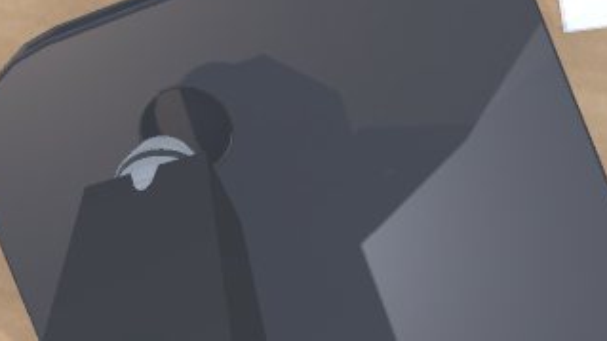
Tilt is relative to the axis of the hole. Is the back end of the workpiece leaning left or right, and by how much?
Right, 3°

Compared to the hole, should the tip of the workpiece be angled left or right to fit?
Right.

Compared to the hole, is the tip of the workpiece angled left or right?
Left.

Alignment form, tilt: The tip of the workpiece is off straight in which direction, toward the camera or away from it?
The tip is off straight by 20° toward the camera.

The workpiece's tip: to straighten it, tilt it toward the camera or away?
Away, by 20°.

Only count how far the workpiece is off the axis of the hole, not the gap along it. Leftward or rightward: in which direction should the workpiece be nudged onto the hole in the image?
Rightward

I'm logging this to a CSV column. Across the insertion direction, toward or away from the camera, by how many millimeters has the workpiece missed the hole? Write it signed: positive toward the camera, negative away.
3
